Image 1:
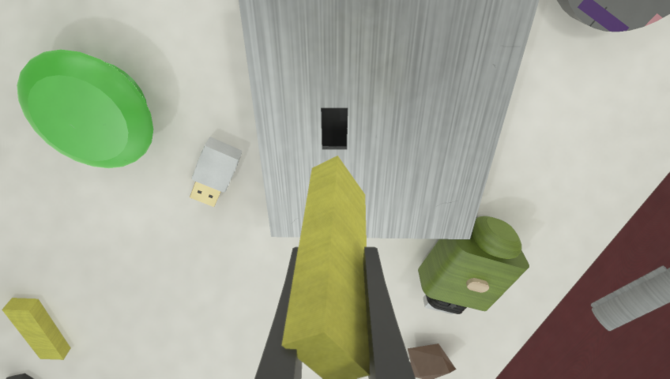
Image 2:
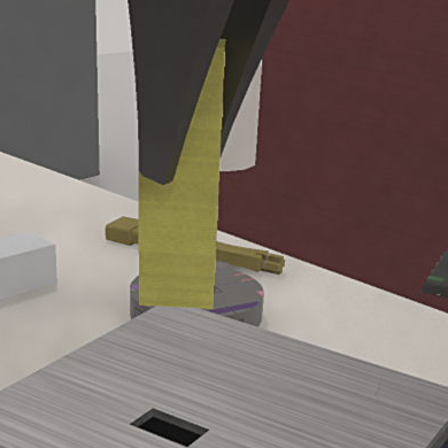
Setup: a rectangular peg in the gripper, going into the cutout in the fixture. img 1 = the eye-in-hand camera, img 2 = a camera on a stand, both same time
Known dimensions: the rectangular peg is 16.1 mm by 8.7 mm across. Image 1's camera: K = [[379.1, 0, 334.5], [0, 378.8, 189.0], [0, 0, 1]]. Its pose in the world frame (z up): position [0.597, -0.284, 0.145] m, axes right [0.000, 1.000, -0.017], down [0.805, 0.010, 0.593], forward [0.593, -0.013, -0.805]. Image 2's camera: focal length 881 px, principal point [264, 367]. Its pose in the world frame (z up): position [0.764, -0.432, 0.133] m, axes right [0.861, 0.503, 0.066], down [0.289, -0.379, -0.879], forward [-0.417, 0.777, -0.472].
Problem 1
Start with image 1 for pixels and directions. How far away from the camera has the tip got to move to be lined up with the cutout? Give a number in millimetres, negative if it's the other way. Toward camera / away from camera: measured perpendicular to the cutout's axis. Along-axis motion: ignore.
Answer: 0
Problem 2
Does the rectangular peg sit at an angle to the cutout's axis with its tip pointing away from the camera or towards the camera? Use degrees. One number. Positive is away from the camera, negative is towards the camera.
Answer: -1.2
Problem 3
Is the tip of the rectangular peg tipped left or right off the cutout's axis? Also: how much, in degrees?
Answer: 1.7° right
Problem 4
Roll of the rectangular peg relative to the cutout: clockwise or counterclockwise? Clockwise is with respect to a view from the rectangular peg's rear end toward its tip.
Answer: Counterclockwise
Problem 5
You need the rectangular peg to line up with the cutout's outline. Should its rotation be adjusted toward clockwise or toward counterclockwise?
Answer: It should be adjusted toward clockwise.
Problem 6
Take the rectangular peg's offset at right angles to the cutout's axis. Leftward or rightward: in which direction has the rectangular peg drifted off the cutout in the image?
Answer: Rightward
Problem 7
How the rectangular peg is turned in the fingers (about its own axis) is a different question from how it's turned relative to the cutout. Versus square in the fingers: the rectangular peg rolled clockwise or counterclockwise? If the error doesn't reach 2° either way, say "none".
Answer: Counterclockwise
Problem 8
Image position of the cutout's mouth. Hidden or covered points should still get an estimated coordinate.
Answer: [334, 129]
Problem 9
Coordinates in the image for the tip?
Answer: [339, 181]
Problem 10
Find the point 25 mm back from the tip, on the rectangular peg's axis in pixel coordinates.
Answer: [335, 242]
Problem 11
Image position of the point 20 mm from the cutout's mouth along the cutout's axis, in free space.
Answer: [333, 158]
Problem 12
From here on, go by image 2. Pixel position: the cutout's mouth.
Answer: [169, 427]
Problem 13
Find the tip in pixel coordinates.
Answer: [177, 298]
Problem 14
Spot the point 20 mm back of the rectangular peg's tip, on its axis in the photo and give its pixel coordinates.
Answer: [179, 212]
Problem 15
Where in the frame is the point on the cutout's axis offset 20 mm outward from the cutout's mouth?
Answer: [170, 352]
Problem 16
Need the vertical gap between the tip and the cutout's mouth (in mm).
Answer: 33
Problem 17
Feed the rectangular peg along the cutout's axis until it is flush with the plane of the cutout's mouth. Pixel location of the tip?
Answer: [174, 423]
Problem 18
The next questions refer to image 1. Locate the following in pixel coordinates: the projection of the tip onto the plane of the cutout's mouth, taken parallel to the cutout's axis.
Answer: [339, 129]
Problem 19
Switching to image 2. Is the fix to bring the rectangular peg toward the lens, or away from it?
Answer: Toward the lens, 2 mm.
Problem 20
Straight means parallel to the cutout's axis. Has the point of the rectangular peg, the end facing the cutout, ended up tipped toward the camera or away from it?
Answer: Away from it
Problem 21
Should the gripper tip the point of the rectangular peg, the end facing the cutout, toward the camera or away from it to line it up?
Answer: Toward the camera
